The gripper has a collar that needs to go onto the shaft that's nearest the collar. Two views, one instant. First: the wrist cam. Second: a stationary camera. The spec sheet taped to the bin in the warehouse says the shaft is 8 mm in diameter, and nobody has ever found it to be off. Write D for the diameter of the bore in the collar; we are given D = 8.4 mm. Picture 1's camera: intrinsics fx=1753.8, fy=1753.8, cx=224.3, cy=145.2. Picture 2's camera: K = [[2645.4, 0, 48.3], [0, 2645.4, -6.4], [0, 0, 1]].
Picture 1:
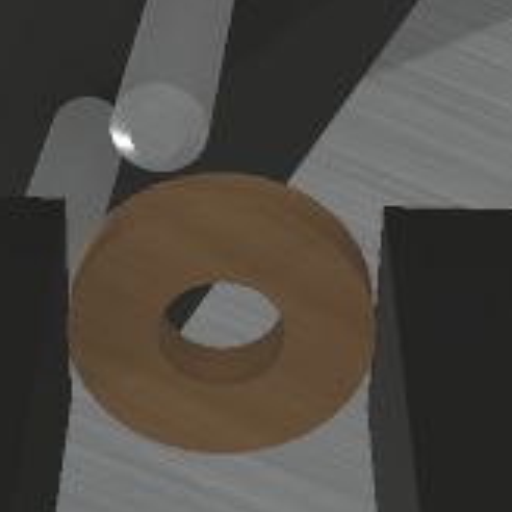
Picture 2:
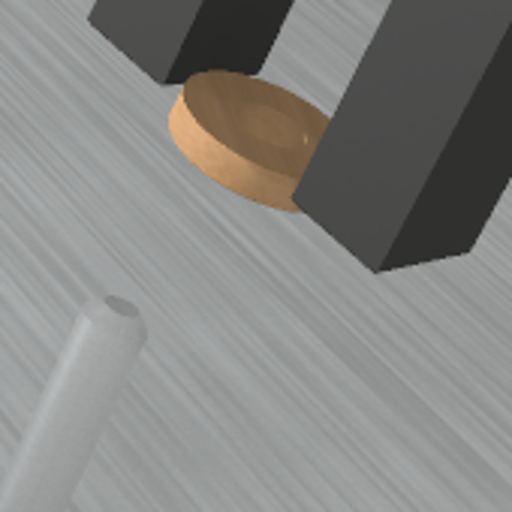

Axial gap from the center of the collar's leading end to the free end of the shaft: 24 mm

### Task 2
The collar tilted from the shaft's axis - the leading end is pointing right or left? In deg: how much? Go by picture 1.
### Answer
Left, 4°

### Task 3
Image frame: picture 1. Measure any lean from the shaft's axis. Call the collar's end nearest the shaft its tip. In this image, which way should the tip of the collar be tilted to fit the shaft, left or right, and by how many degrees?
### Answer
Right, 4 degrees
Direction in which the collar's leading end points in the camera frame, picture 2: [-0.37, 0.83, 0.41]
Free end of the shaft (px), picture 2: (121, 306)
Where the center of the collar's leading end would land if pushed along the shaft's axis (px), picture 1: (245, 140)
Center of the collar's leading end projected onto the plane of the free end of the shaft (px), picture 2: (166, 342)
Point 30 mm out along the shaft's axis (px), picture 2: (229, 75)
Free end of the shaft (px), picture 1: (156, 137)
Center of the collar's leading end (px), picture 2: (254, 157)
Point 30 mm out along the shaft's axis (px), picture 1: (106, 342)

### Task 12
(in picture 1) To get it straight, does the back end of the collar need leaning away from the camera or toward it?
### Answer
Toward the camera

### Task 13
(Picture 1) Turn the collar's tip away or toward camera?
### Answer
away

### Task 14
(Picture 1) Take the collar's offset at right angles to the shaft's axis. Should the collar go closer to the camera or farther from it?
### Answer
Farther

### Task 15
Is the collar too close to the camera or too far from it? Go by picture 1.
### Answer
Too close
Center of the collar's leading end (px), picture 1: (222, 297)
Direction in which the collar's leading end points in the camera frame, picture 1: [0.01, -0.51, 0.86]

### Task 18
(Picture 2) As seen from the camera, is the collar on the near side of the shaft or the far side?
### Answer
near

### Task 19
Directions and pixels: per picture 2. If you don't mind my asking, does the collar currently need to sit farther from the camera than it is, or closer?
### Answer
farther
